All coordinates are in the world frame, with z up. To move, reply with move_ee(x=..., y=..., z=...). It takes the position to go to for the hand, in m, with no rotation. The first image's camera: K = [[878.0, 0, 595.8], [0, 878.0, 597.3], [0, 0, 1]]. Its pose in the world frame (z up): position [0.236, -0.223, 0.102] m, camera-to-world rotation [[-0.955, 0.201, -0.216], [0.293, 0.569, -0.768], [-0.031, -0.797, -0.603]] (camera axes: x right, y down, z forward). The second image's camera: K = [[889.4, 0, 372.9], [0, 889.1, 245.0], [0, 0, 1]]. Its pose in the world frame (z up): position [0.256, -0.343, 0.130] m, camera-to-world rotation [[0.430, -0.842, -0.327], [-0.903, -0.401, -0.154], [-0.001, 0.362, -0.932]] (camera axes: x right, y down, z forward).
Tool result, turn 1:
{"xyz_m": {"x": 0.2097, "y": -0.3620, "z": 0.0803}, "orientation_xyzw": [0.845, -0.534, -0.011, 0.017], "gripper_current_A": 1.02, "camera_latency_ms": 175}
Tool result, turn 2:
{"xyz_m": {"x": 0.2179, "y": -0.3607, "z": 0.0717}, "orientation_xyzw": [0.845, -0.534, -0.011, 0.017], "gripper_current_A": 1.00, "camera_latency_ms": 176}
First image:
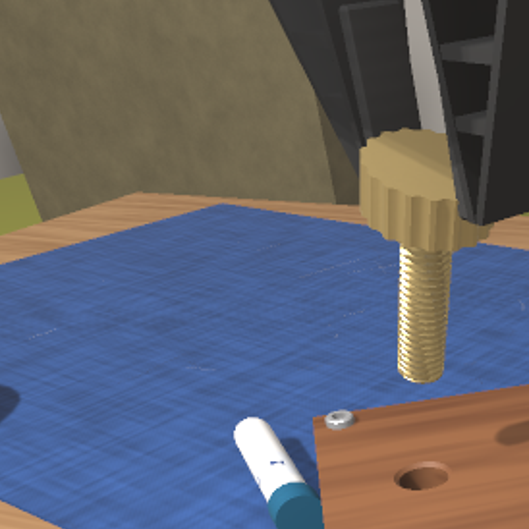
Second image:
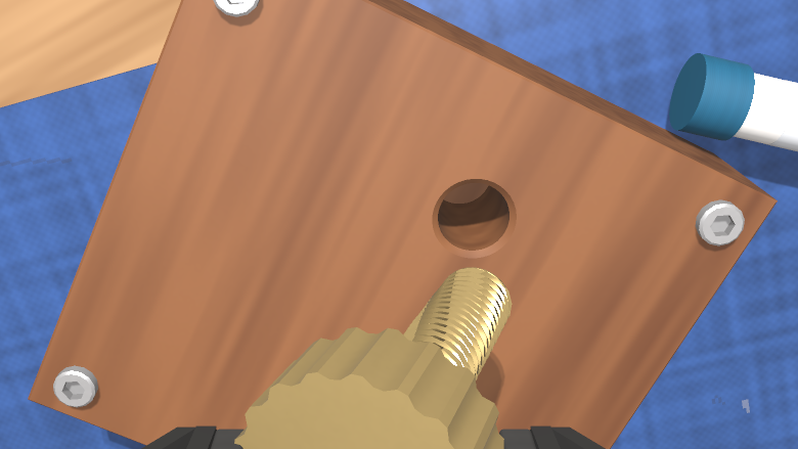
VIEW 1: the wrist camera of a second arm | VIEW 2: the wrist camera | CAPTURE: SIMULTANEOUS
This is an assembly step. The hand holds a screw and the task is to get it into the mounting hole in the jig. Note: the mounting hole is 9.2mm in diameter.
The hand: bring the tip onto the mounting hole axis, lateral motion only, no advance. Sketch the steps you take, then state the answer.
Now at {"x": 0.2179, "y": -0.3607, "z": 0.0717}
Move by {"x": 0.0025, "y": -0.0009, "z": 0.0000}
x: 0.2179 + 0.0025 = 0.2204
y: -0.3607 - 0.0009 = -0.3616
z: 0.0717 + 0.0000 = 0.0717
Answer: move_ee(x=0.2204, y=-0.3616, z=0.0717)

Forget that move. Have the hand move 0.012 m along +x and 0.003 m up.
move_ee(x=0.2299, y=-0.3607, z=0.0747)

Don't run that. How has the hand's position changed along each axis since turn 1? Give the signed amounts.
{"x": 0.0082, "y": 0.0013, "z": -0.0086}
